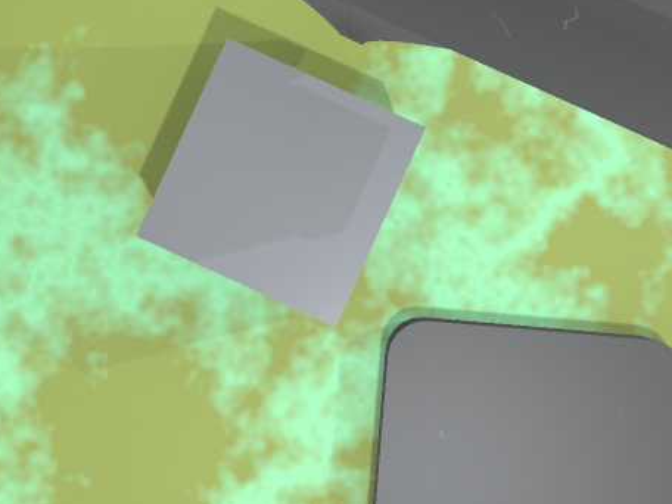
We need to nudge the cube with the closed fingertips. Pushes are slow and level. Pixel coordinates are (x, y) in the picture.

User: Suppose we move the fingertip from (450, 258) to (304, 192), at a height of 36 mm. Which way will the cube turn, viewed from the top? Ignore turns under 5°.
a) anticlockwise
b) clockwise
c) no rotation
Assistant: c

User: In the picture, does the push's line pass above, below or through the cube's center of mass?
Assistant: Through it

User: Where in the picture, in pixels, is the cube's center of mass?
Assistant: (285, 185)

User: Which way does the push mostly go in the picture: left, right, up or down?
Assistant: left
